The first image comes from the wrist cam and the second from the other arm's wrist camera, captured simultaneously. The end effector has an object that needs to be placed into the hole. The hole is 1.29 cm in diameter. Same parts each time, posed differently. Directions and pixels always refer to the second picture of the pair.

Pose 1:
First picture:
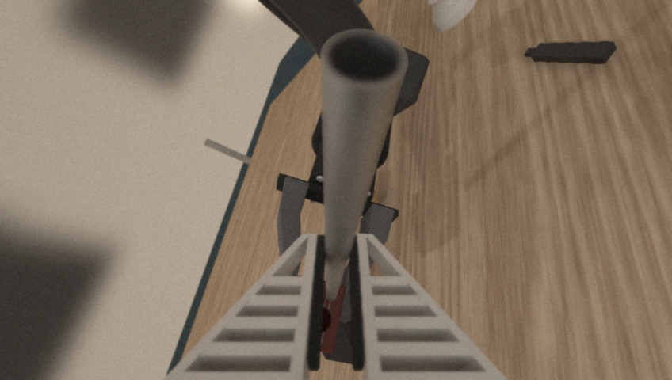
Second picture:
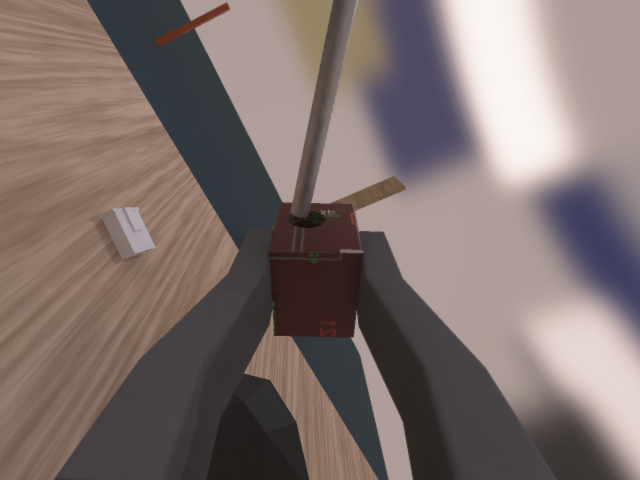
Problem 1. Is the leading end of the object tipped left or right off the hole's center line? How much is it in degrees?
Left, 11 degrees

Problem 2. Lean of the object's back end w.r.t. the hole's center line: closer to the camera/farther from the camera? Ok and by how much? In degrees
Farther, 2 degrees
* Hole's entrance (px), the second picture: [306, 218]
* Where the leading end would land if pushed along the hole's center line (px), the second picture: [299, 235]

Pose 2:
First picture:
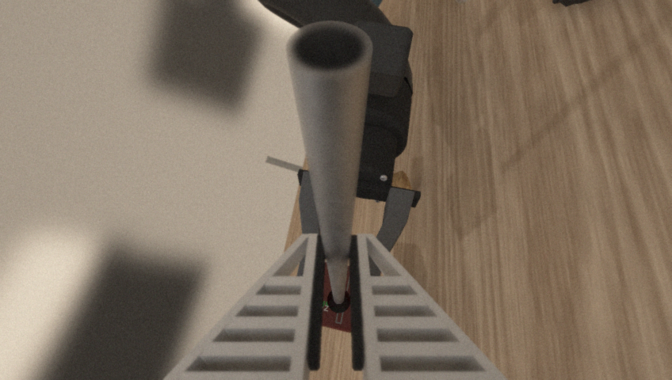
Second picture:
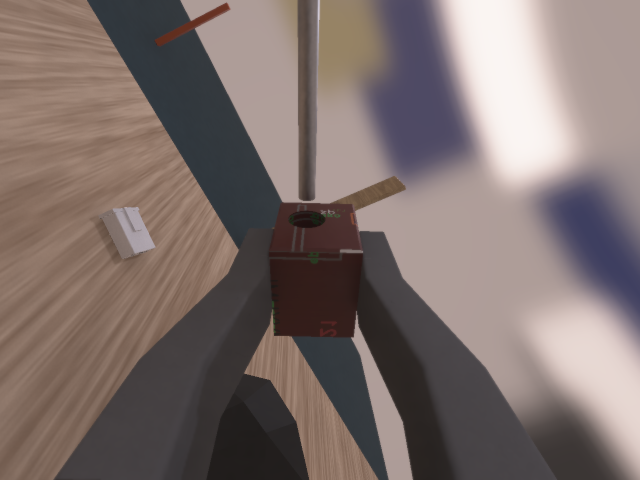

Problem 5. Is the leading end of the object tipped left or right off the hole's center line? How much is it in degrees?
0 degrees

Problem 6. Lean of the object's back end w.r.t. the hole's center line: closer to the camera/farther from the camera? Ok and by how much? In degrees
0 degrees
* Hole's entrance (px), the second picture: [306, 218]
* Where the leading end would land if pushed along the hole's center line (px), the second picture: [306, 218]

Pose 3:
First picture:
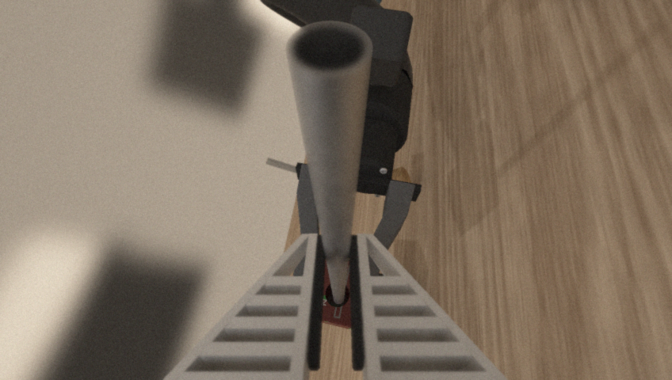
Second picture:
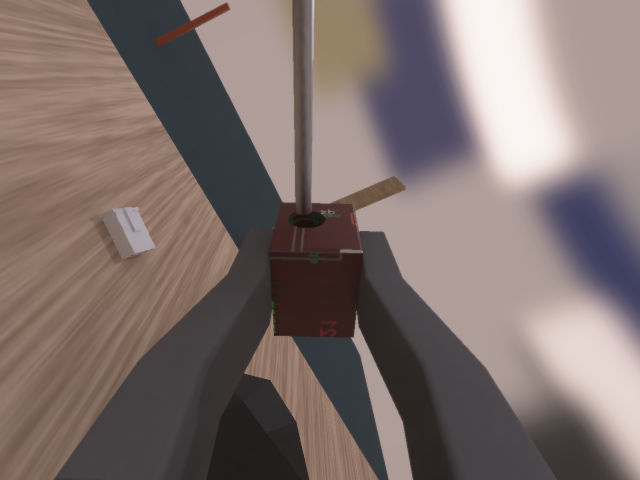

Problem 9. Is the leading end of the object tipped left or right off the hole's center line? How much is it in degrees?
0 degrees

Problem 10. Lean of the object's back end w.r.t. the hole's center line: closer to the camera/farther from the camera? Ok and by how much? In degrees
0 degrees
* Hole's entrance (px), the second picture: [306, 218]
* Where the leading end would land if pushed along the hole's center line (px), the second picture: [303, 216]

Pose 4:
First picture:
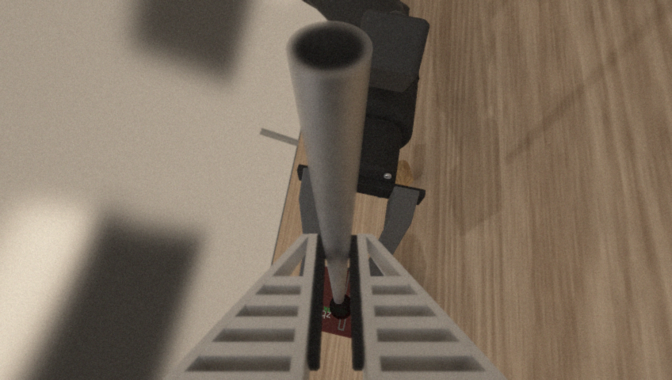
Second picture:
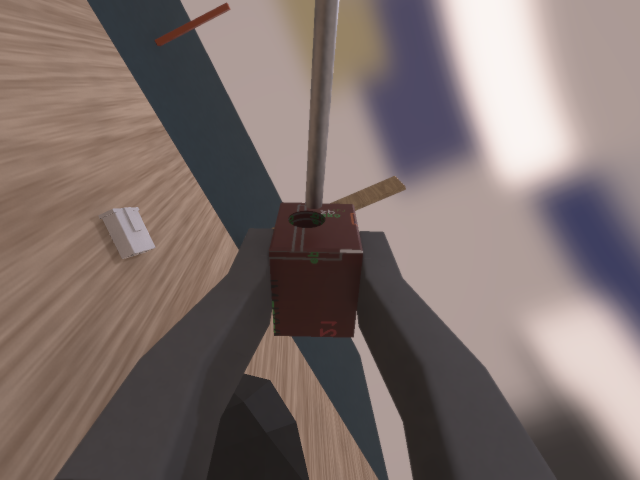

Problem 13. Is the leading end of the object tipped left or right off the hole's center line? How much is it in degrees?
Left, 2 degrees

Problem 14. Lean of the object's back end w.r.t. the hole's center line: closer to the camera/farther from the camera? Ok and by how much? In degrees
Closer, 6 degrees
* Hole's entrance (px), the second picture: [306, 218]
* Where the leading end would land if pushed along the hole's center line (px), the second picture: [313, 224]
